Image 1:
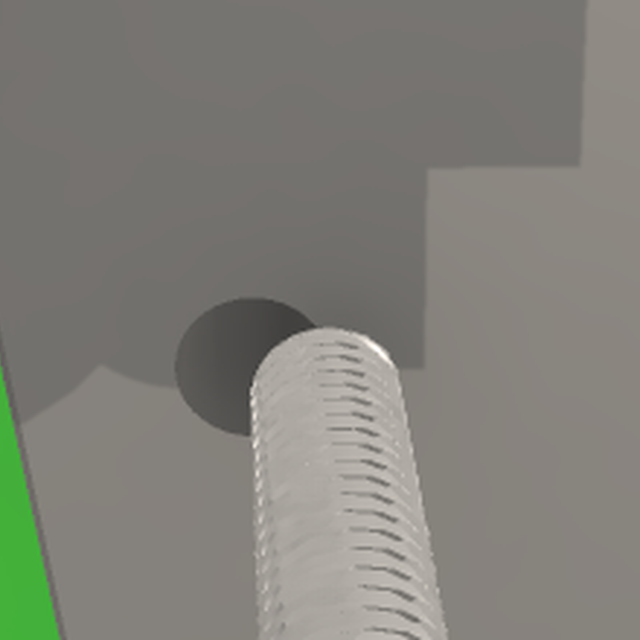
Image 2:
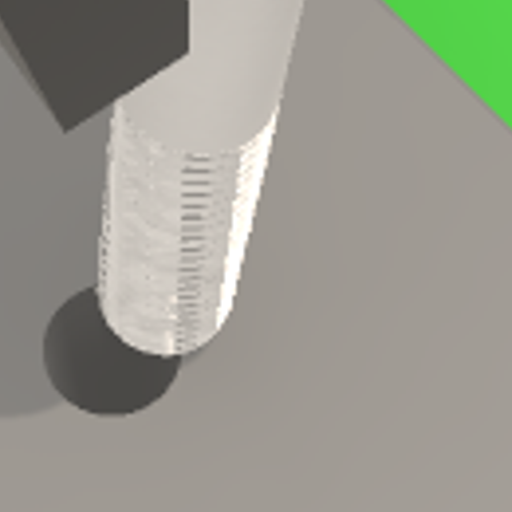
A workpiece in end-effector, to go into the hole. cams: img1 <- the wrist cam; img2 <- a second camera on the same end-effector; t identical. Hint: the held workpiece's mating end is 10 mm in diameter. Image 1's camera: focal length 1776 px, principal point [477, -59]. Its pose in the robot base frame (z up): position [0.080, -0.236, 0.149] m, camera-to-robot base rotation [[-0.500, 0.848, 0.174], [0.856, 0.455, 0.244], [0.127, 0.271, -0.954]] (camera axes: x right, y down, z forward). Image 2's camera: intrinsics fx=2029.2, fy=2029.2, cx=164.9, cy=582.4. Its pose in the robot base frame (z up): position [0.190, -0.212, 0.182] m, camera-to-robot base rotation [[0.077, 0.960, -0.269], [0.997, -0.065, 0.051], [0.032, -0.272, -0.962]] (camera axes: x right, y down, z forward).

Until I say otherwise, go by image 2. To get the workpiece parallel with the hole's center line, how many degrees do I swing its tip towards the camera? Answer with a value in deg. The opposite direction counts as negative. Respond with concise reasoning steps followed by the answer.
If it were straight, the workpiece would be seen about 21° from end-on
It's seen about 23° from end-on
Its tail end leans 23 - 21 = 2° farther from the camera, so its tip points closer to the camera
Answer: -2

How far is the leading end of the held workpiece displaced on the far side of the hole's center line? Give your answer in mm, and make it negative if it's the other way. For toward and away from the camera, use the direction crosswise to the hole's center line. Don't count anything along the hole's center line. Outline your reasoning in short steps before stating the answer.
Image 2: tip at [164, 295], hole at [112, 349]
Image 1: tip at [324, 390], hole at [253, 367]
Let g be the gap along the axis, d the offset away from image 2's camera, and s the offset to the right in image 2
s ≈ 4.2 mm
In image 2 it looks 3.3 mm out along the axis: 0.34 g + 0.94 d - 0.04 s = 3.3
In image 1 it looks 1.0 mm out along the axis: 0.5 g - 0.81 d + 0.3 s = 1.0
Solving: g = 3.4 mm, d = 2.4 mm
Answer: 2.4

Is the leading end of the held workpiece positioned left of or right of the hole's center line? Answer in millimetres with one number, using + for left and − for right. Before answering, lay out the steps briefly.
Tip at [164, 295], hole at [112, 349]
Gap along the axis ≈ 3.4 mm
Pushed straight in, it lands at [165, 312]
Its miss has a component of 56.6 px right
Scale that way ≈ 13.36 px/mm
Offset = 56.6 / 13.36 = 4.2 mm
Answer: -4.2

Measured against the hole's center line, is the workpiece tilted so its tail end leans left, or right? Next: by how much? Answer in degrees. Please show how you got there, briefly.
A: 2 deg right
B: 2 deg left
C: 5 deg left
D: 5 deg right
Tip at [164, 295]
30 mm back along its center line: [195, 98]
If it were straight, that would be at [152, 110]
The difference has a component of 44.6 px right
At about 16.95 px/mm, that's 44.6 / 16.95 = 2.6 mm
Its tail end leans asin(2.6 / 30) = 5° that way, so its tip points left
Answer: D

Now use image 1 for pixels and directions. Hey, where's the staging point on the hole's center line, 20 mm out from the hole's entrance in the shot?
[230, 548]

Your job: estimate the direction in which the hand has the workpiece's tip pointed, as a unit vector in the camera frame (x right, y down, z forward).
[-0.14, -0.30, 0.94]

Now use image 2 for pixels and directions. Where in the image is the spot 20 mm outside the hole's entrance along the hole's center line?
[97, 245]

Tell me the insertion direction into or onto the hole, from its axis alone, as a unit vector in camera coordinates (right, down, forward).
[0.02, 0.23, 0.97]

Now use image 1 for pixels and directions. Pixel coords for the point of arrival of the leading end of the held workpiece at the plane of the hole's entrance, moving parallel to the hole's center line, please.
[326, 364]

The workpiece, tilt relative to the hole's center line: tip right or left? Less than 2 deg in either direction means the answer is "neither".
Left

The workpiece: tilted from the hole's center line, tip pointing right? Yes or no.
No

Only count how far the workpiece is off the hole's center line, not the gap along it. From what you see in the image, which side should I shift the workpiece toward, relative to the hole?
The left

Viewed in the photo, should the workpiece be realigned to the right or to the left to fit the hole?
Left
